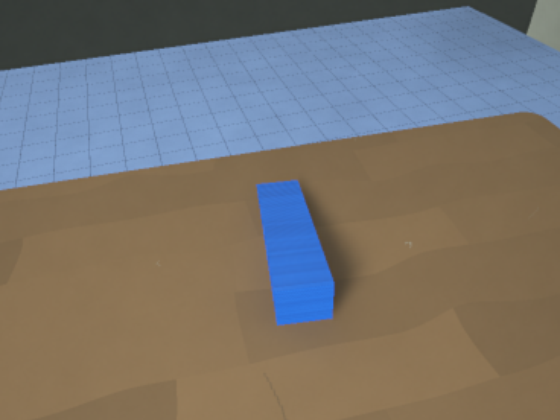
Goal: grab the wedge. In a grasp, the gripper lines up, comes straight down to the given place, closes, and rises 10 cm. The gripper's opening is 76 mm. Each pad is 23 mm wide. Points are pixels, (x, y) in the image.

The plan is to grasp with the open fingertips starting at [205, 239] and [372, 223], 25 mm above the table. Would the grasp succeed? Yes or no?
No
